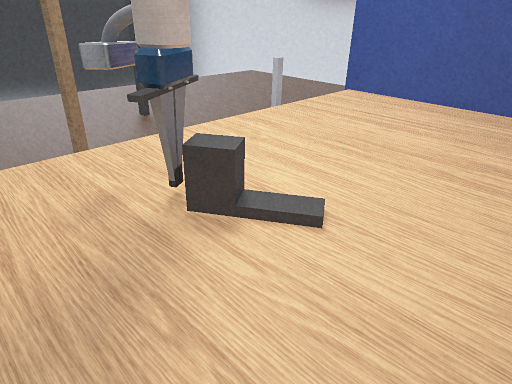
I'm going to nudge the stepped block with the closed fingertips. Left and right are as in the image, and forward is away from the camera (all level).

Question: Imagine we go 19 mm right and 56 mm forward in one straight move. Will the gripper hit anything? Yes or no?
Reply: No
